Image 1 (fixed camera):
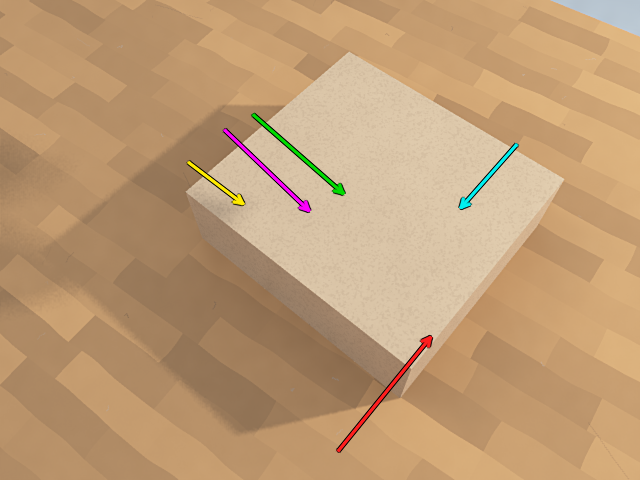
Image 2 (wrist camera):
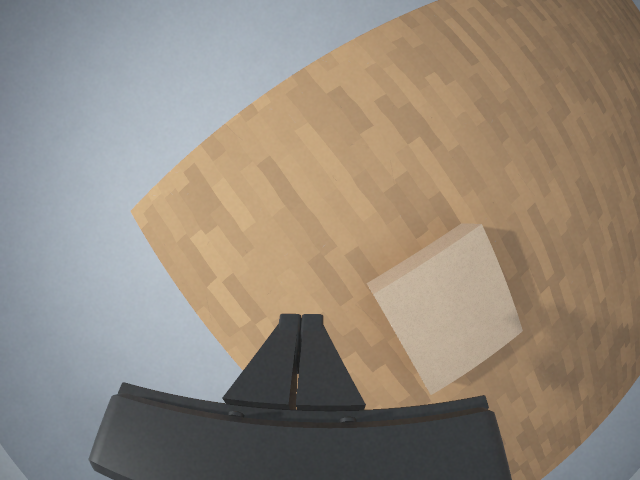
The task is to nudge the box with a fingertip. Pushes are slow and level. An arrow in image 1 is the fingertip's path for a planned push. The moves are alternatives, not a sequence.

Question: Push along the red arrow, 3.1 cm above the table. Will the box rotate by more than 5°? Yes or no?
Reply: Yes

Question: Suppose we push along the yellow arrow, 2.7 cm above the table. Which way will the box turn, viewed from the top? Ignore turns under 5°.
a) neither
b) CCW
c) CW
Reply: b

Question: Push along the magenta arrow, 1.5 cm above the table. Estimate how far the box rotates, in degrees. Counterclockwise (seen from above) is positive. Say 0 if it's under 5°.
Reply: 10
